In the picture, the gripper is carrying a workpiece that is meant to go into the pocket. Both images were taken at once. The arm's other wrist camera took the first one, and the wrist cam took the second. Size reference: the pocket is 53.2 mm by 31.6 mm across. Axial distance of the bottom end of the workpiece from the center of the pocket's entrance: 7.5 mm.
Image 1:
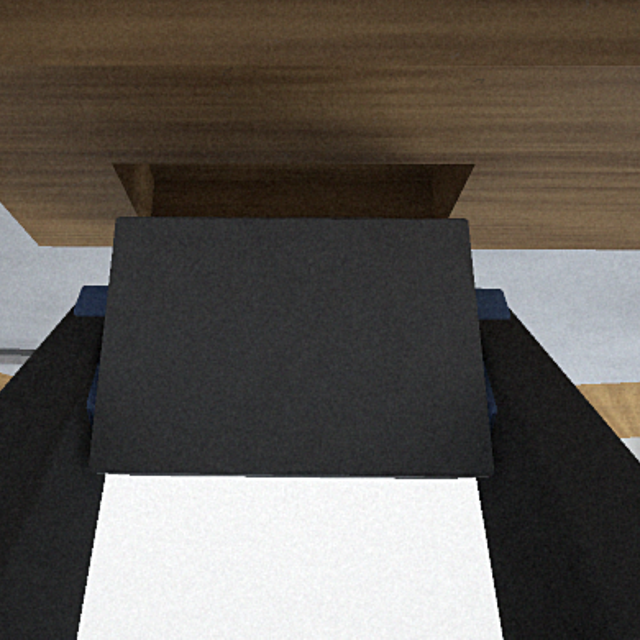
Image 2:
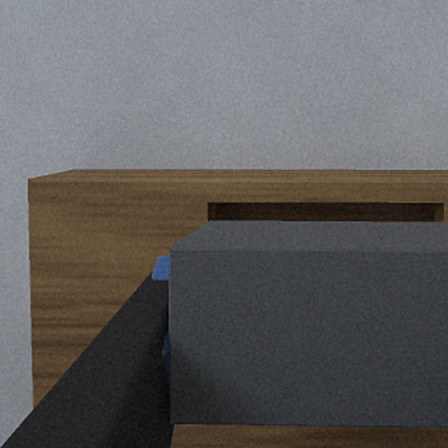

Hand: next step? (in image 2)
Swing the workpiece's tail end 3° away from the camera, pivoting on its leading end. Move the workpiece 1.3 mm towards the camera. Then slide it straight in.
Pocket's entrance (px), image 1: (292, 206)
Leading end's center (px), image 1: (291, 246)
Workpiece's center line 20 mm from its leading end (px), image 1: (290, 376)
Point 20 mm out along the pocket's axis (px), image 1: (292, 326)
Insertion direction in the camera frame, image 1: [0.01, -0.89, 0.46]
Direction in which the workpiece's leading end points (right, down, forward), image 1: [0.01, -0.91, 0.42]
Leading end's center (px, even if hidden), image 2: (326, 286)
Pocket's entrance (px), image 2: (325, 271)
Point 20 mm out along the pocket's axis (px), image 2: (325, 298)
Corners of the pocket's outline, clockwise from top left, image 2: (207, 202), (443, 202), (442, 340), (208, 339)
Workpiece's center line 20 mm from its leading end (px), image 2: (325, 313)
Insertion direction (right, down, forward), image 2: [0.02, -0.05, 1.00]
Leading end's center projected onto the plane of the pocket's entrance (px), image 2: (326, 277)
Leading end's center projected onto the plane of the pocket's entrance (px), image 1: (291, 202)

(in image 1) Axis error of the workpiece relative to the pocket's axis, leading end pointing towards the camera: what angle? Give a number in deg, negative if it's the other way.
+3

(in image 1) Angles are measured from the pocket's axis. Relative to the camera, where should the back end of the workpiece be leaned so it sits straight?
Toward the camera
